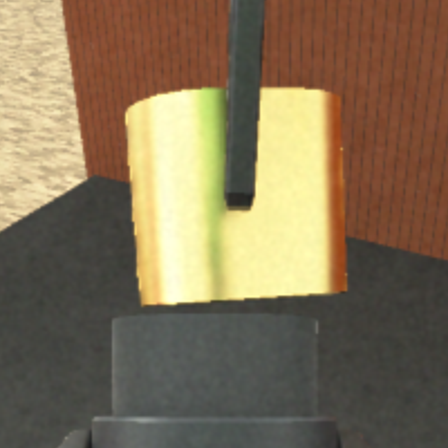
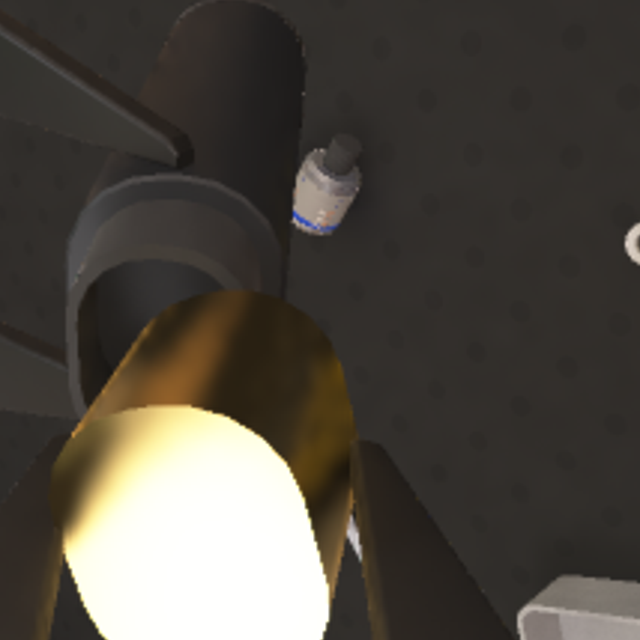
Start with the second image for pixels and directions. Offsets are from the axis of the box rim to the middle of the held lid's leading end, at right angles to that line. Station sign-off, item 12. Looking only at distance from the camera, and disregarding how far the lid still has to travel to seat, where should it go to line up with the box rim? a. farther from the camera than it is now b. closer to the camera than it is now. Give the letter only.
b
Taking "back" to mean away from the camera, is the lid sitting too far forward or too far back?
too far back
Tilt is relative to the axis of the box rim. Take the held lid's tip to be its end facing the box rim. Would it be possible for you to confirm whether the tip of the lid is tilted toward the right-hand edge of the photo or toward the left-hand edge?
It is tilted toward the right-hand edge.
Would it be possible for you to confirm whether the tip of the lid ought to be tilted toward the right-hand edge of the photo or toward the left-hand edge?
It ought to be tilted toward the left-hand edge.
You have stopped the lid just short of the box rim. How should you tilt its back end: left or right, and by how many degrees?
Right, 8°
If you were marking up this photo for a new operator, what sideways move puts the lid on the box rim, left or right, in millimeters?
Left, 13 mm
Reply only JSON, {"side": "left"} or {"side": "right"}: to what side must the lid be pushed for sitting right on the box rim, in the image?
{"side": "left"}
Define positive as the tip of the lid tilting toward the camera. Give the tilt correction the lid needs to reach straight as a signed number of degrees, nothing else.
3
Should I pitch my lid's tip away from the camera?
No.
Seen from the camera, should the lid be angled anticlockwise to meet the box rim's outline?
No
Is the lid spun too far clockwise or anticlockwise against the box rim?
anticlockwise
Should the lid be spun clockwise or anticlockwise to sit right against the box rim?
clockwise
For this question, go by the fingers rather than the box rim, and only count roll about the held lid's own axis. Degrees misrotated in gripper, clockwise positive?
-17°
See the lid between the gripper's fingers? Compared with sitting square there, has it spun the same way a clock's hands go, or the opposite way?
It has spun the opposite way to a clock's hands, by 17°.
